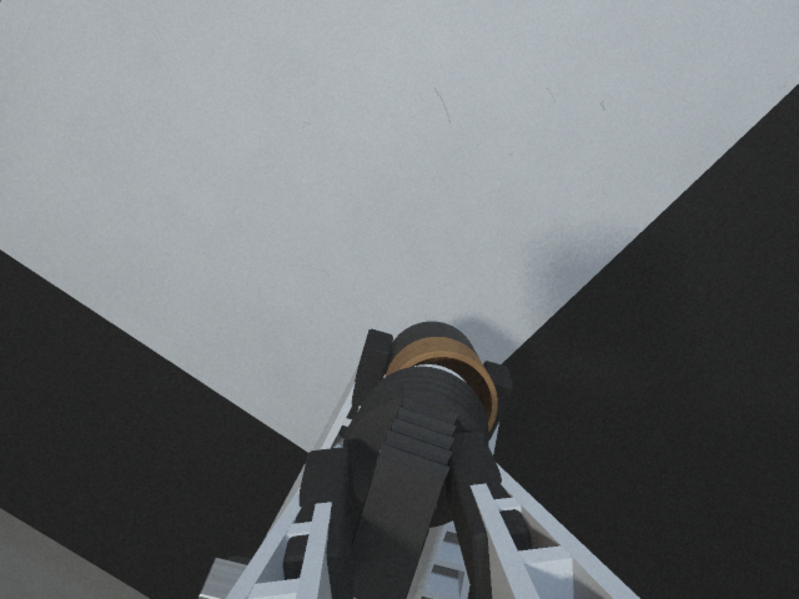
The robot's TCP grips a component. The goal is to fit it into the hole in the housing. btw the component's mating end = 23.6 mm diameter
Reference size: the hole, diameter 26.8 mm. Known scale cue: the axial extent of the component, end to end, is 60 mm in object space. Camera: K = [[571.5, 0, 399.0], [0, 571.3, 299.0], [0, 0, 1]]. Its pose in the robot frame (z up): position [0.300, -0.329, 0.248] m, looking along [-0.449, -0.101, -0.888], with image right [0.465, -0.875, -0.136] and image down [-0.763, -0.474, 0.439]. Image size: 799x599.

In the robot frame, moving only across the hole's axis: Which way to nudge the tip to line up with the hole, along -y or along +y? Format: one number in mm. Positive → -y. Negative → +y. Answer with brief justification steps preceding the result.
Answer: Move right ≈ 2.9 mm, along [0.63, -0.75, -0.21]
Move to the far side ≈ 1.2 mm, along [-0.71, -0.66, 0.24]
y: 2.9 × -0.75 + 1.2 × -0.66 = -3.0 mm
Final answer: 3.0
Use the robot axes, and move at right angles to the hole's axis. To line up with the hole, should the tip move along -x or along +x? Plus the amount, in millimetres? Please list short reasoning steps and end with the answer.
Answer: Move right ≈ 2.9 mm, along [0.63, -0.75, -0.21]
Move to the far side ≈ 1.2 mm, along [-0.71, -0.66, 0.24]
x: 2.9 × 0.63 + 1.2 × -0.71 = 1.0 mm
Final answer: 1.0 mm +x
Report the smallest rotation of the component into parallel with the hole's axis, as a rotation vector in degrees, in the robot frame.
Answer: [9, 4, -3]
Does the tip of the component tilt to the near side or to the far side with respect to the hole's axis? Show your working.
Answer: Tip at [430, 407]
50 mm back along its center line: [399, 505]
If it were straight, that would be at [450, 512]
The difference has a component of 16.1 px to the near side
At about 5.35 px/mm, that's 16.1 / 5.35 = 3.0 mm
Its rear end leans asin(3.0 / 50) = 3° that way, so its tip points to the far side
Final answer: Far side
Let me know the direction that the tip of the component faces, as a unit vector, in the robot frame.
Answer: [-0.25, -0.16, -0.95]
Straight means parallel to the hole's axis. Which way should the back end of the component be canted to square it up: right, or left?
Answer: It should be canted right.
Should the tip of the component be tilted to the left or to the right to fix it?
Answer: The tip should be tilted to the left.
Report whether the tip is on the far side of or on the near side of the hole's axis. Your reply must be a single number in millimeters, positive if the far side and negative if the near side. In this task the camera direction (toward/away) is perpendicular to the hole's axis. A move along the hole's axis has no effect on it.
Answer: -1.2
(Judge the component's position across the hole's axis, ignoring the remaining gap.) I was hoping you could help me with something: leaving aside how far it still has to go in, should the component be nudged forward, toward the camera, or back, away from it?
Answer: back
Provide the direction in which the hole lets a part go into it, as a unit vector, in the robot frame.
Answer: [-0.32, 0.00, -0.95]
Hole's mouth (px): [441, 406]
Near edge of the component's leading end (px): [421, 366]
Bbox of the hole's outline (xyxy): [390, 357, 492, 453]
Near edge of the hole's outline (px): [430, 358]
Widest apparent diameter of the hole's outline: 102 px
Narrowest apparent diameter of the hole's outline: 96 px
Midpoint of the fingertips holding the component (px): [398, 473]
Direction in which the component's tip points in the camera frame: [0.16, -0.15, 0.98]
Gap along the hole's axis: 2.1 mm
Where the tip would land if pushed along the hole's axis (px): [429, 404]
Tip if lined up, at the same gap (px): [441, 409]
